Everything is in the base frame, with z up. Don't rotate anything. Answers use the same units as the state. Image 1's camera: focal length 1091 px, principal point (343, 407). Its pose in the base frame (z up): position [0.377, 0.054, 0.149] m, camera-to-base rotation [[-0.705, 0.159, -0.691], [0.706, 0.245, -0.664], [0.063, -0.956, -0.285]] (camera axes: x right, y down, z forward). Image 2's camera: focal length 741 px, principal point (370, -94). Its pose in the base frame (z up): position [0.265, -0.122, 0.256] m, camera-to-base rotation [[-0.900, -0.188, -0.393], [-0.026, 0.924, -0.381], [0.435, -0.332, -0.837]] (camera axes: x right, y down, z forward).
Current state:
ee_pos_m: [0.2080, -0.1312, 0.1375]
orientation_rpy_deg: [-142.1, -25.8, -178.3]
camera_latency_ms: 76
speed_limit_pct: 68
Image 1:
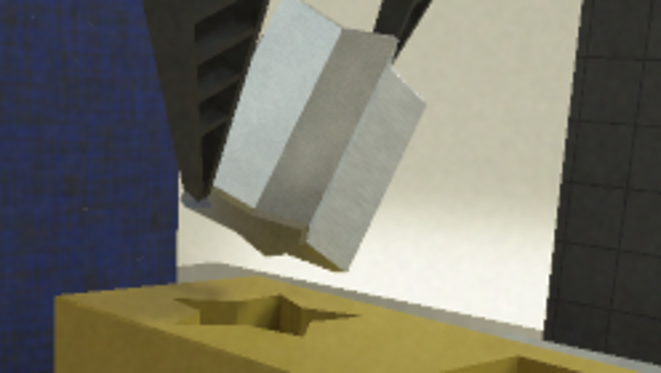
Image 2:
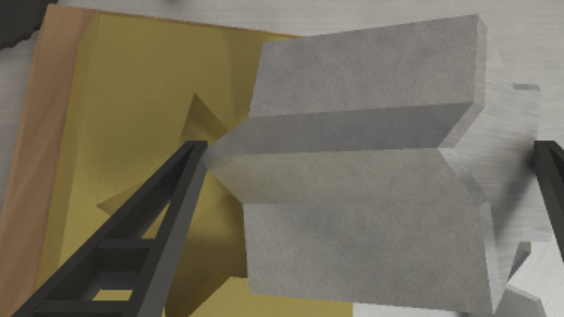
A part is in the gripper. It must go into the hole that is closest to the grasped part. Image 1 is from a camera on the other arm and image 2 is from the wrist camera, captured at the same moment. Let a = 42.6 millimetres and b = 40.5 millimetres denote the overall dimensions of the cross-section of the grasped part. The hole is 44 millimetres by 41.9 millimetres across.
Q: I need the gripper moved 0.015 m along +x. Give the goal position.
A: [0.2230, -0.1312, 0.1375]
